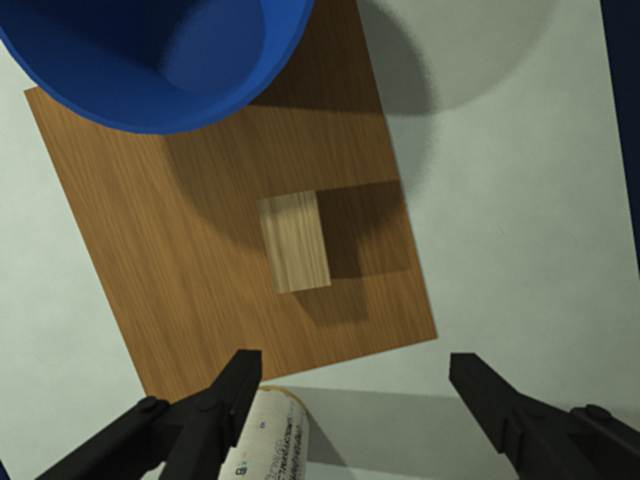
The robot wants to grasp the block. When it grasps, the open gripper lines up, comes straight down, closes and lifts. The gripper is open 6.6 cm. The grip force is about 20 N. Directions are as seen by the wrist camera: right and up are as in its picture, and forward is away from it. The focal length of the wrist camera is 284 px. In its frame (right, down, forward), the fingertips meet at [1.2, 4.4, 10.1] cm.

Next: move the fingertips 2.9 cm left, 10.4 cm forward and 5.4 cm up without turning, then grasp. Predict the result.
It's held firmly, and lifts cleanly.

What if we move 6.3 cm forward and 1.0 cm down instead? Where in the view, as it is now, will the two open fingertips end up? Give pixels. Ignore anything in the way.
[284, 333] and [399, 334]

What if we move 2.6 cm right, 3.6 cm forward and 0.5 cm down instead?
[331, 340] and [469, 342]

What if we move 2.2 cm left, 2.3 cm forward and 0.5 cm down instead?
[223, 352] and [374, 354]

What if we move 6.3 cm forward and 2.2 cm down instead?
[284, 353] and [399, 354]

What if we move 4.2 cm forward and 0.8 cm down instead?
[279, 342] and [410, 344]

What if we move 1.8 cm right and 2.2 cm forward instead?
[313, 341] and [467, 344]

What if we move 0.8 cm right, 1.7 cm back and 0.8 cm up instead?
[278, 360] and [502, 363]

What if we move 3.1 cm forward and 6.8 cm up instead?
[275, 187] and [418, 187]
